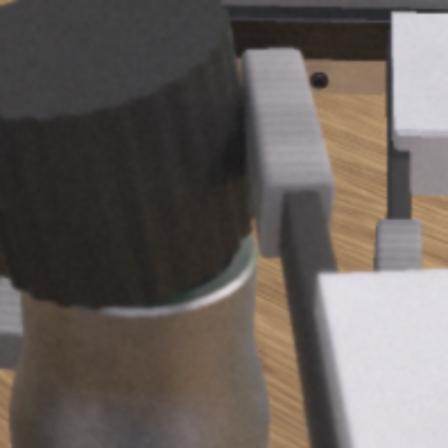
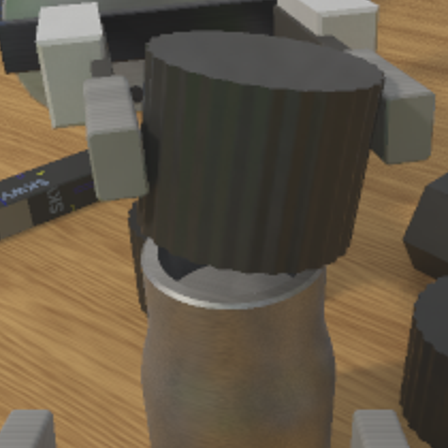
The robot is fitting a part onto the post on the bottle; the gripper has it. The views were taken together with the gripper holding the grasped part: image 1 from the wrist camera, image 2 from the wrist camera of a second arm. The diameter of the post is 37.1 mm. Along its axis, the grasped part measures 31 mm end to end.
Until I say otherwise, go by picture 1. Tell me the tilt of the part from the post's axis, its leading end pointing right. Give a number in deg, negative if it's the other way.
10

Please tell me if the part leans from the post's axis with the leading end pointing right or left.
Right

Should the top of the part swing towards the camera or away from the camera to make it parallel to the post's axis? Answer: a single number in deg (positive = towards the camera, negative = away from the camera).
-7

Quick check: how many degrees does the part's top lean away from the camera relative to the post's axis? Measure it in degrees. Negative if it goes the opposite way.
-7
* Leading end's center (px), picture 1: (122, 218)
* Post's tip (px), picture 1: (137, 246)
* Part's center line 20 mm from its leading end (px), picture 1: (96, 108)
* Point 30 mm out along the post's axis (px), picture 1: (135, 65)
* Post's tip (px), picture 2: (233, 248)
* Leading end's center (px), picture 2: (244, 224)
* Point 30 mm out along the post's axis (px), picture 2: (228, 103)
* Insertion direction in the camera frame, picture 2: [0.03, 0.75, 0.66]
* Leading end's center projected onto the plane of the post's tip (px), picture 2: (244, 246)
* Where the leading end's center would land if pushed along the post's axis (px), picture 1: (123, 246)
